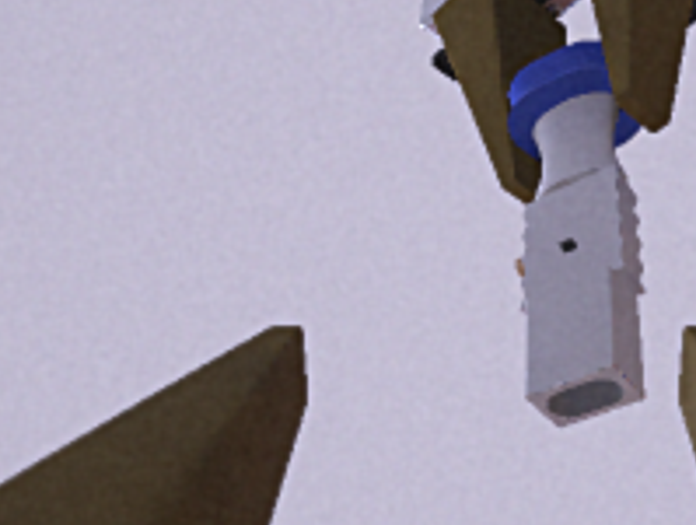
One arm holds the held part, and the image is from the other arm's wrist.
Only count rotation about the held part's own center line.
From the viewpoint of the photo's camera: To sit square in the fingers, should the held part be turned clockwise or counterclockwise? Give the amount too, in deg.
12.9° counterclockwise
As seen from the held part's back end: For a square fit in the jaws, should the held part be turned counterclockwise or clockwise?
clockwise
